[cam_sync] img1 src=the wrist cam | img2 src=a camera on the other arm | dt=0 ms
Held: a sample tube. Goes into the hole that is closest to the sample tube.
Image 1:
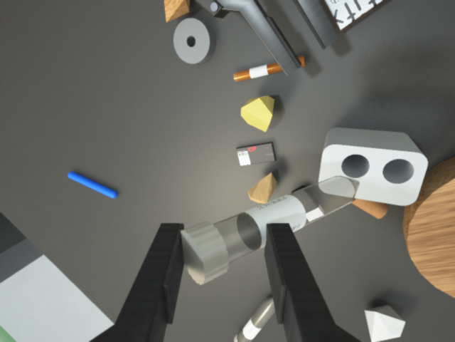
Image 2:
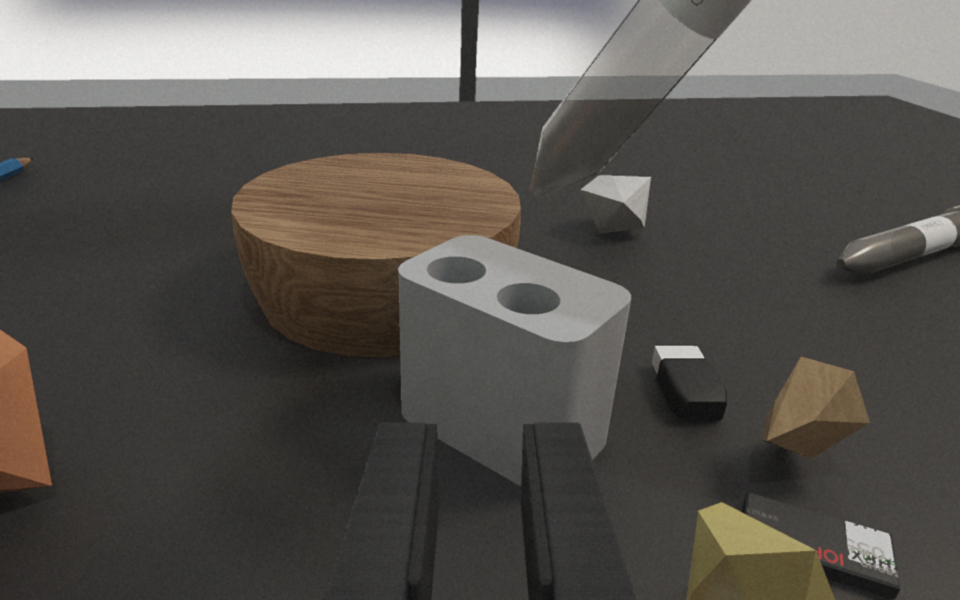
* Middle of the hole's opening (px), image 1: [355, 166]
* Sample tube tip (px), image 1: [356, 183]
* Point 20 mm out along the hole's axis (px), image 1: [356, 177]
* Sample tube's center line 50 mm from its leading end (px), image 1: [299, 208]
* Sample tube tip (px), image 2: [537, 191]
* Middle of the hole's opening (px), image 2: [528, 298]
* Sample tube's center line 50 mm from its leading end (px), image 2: [667, 31]
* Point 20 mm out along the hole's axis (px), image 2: [534, 233]
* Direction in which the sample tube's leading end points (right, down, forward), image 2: [-0.47, 0.55, 0.69]
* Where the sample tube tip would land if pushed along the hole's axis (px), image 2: [528, 299]
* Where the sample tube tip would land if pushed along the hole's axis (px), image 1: [354, 164]
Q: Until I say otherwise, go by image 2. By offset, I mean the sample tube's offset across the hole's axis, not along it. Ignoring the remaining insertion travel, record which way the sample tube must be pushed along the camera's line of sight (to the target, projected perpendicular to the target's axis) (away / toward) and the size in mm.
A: Away, 1 mm
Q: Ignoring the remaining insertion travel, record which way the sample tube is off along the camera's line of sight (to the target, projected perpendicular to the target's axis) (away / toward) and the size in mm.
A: Toward, 1 mm
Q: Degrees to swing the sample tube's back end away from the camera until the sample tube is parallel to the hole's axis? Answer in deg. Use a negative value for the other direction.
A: 19
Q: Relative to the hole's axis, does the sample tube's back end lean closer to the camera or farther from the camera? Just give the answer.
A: Closer
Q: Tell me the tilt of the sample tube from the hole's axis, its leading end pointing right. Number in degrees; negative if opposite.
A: -28
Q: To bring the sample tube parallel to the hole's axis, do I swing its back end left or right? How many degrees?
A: Left, 28°
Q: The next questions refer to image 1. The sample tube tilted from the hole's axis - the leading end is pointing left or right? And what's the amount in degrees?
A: Right, 32°
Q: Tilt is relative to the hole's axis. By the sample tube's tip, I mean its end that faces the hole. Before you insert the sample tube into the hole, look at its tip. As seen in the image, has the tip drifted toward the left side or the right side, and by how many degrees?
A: The right side, 32 degrees
